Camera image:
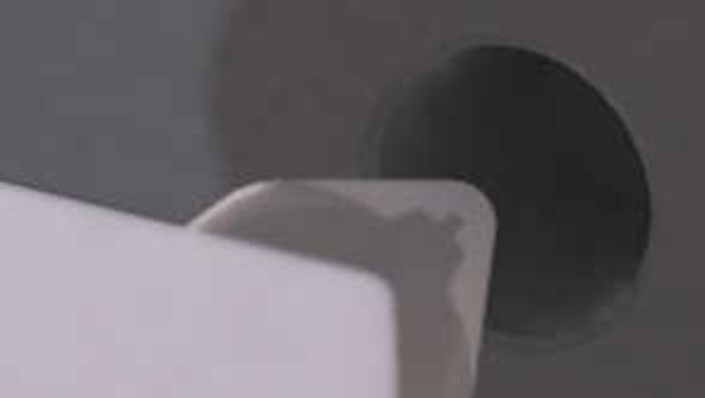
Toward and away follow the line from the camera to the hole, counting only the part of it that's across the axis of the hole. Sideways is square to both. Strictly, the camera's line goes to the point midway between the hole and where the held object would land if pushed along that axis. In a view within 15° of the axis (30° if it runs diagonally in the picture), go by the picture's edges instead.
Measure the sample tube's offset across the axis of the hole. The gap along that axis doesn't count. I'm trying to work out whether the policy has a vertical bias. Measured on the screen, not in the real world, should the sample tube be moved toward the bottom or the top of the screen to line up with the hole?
Bottom

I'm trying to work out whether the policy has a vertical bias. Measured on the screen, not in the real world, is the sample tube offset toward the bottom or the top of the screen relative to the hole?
Top

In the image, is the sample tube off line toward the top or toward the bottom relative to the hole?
Toward the top

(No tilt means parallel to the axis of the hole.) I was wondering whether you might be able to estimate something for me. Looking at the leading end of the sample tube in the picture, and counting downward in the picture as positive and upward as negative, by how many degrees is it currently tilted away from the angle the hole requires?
-3.1°

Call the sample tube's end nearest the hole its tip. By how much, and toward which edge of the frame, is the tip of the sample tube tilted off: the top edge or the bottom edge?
3.1° toward the top edge

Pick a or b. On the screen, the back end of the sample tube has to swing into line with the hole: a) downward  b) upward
b

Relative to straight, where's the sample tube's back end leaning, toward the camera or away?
It's leaning away from the camera.

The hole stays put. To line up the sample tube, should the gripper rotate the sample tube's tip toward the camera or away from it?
Rotate the tip 1.5° away from the camera.
